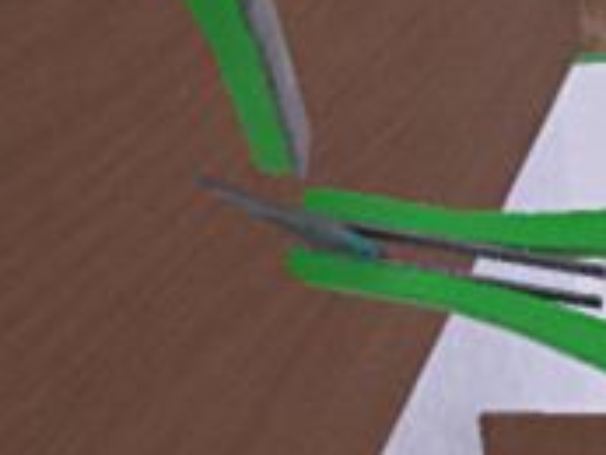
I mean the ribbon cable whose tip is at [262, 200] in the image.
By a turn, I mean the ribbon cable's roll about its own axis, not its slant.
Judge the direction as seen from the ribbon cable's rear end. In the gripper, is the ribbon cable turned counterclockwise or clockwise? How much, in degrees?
Counterclockwise, 12°
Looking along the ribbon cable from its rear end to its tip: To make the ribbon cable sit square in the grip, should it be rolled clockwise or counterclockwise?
Clockwise
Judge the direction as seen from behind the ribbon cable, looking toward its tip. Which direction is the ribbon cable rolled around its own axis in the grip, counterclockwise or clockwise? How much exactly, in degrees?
Counterclockwise, 12°
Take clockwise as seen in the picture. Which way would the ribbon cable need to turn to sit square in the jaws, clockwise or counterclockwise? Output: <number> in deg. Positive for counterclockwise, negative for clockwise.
12
